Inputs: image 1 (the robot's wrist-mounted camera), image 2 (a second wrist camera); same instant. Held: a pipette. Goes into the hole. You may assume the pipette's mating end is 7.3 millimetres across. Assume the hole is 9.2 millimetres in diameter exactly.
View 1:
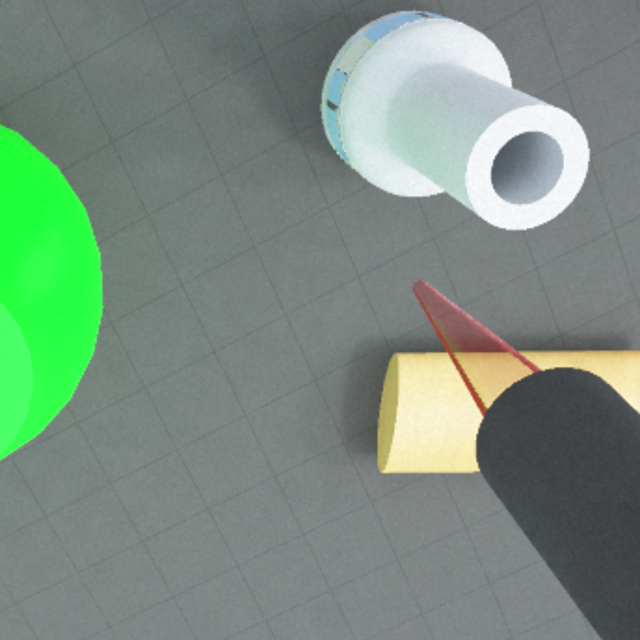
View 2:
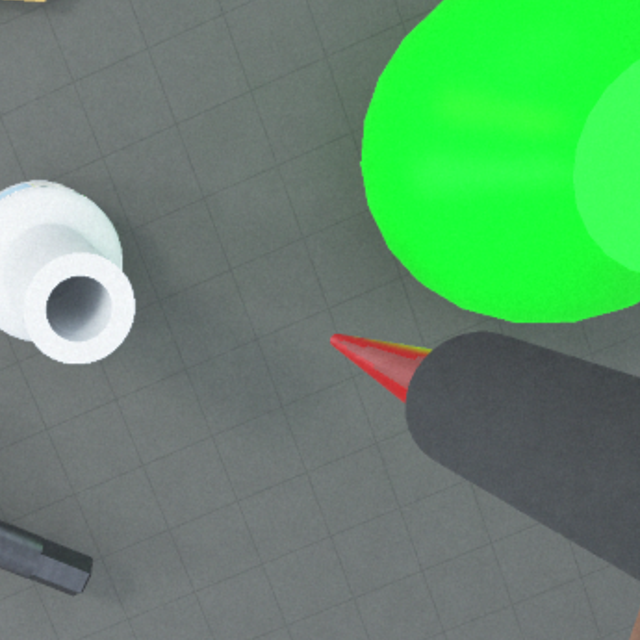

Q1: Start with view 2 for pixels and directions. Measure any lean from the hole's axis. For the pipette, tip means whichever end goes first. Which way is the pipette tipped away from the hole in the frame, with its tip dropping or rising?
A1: dropping
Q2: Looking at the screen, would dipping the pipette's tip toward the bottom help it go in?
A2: No
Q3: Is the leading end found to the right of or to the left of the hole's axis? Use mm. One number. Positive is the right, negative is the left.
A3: +23.9
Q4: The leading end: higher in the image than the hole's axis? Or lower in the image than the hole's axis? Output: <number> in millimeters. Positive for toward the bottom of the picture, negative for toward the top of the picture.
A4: -2.6
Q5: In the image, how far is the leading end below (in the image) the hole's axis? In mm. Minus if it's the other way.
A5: -2.6
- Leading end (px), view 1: (419, 287)
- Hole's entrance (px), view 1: (527, 168)
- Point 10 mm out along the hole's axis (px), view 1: (555, 184)
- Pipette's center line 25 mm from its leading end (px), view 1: (494, 373)
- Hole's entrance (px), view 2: (78, 309)
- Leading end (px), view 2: (336, 340)
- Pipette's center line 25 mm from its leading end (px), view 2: (416, 375)
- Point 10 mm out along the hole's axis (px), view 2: (88, 321)
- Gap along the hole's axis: 38.2 mm
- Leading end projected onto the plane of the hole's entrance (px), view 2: (254, 289)
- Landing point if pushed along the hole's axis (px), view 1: (336, 207)
